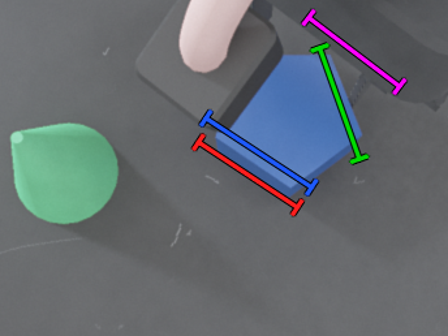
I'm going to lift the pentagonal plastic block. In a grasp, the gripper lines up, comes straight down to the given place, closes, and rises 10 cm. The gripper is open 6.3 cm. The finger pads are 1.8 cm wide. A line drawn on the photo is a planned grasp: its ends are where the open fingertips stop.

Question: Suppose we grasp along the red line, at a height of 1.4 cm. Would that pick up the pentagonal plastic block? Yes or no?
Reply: Yes
